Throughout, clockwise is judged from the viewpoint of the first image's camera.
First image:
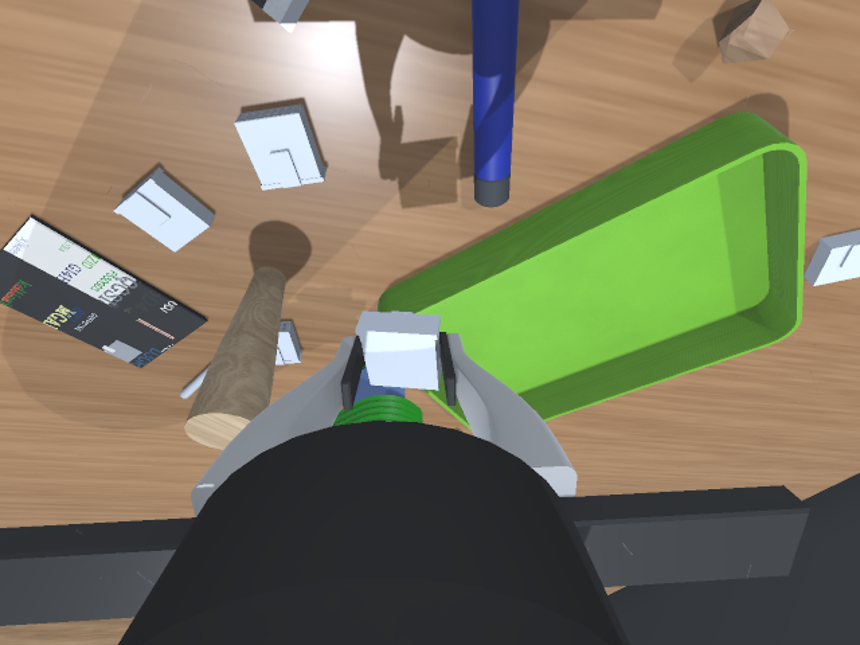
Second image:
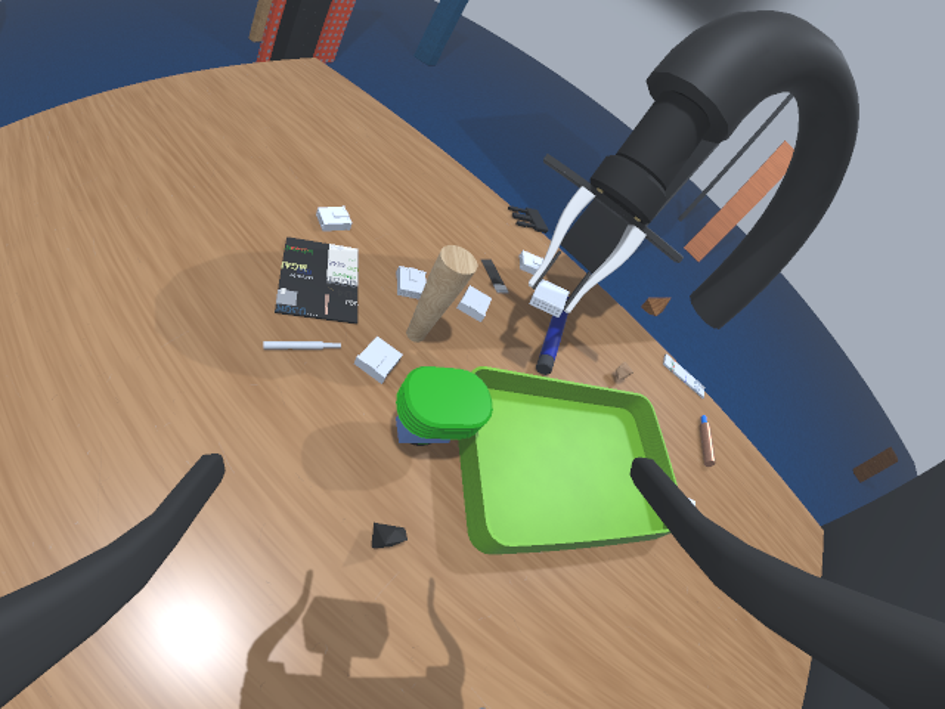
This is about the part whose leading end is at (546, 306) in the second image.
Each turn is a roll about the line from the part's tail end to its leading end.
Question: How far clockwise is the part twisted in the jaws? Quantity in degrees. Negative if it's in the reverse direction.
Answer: +11
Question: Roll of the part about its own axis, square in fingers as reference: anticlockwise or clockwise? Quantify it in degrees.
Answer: 11° clockwise
